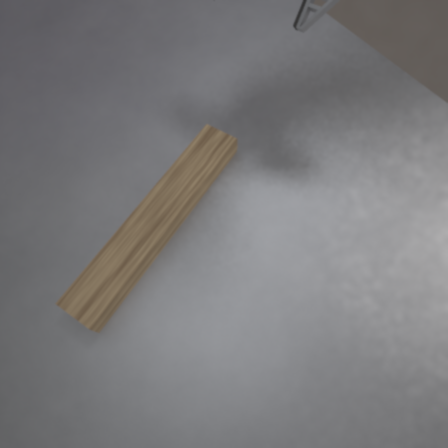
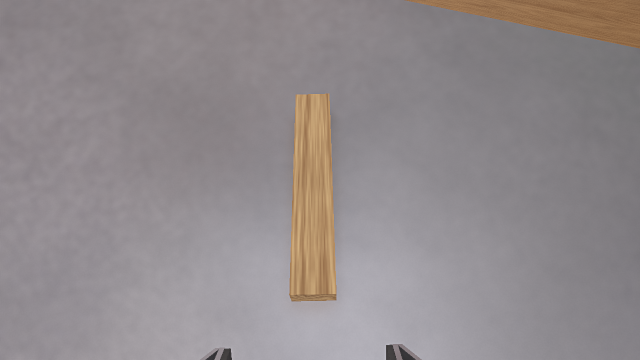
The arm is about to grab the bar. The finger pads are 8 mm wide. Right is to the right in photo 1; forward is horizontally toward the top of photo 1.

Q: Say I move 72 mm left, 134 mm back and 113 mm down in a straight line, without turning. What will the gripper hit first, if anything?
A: The table
